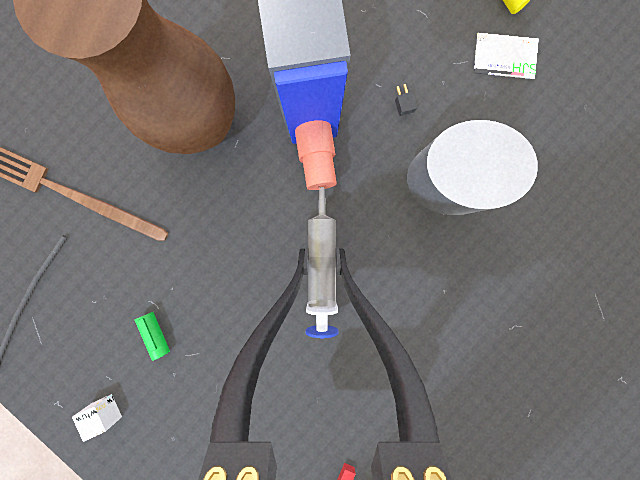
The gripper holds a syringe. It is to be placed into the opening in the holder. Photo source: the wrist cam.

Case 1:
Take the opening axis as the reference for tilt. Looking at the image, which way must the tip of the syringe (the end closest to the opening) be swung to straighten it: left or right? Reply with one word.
left

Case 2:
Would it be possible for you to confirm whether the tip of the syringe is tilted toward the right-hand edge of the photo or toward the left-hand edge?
It is tilted toward the right-hand edge.

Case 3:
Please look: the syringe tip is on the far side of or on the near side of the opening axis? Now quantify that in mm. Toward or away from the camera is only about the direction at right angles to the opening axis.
Can't tell exactly from this view: somewhere between 3.0 mm to the near side and 10.0 mm to the far side. I'd look again from closer, or from another side.

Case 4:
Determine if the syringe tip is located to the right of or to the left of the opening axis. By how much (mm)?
0.0 mm

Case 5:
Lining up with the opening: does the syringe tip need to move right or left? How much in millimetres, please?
0.0 mm

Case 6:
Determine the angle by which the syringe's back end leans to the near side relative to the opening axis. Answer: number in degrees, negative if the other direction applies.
1
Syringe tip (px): [322, 187]
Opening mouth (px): [321, 186]
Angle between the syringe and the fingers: 56°
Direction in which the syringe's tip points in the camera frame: [0.00, -1.00, 0.02]
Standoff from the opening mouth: 1.1 mm
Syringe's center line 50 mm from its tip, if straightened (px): [334, 267]
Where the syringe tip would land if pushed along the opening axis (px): [321, 186]
